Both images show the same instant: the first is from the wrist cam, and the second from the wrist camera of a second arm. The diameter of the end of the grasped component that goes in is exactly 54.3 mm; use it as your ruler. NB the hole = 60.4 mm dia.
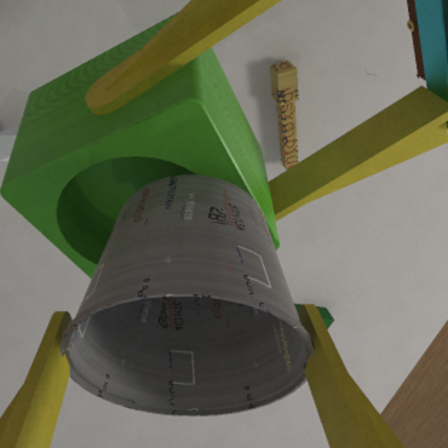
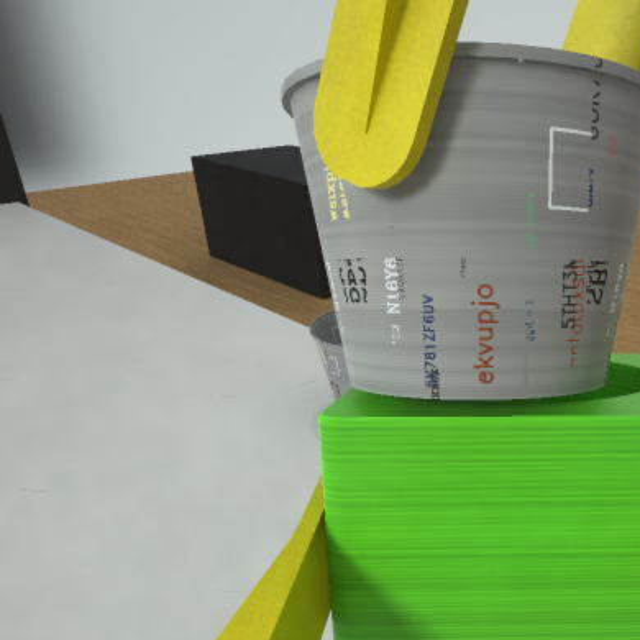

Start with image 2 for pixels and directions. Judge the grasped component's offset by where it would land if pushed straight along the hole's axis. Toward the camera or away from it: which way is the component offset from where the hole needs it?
Toward
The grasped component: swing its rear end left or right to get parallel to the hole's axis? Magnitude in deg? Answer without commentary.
left, 1 deg
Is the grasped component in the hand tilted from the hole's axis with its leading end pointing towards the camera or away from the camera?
towards
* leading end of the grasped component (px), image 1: (191, 231)
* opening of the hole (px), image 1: (140, 222)
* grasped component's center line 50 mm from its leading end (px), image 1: (187, 350)
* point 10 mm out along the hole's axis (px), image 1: (139, 243)
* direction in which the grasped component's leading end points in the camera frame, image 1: [0.02, -0.79, 0.61]
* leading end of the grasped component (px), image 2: (479, 380)
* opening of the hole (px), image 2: (530, 375)
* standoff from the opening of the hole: 1.8 mm
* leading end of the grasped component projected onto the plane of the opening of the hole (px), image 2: (479, 388)
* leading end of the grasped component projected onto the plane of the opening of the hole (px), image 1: (191, 227)
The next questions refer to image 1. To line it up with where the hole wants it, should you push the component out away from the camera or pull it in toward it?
Pull in
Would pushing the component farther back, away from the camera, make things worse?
Yes
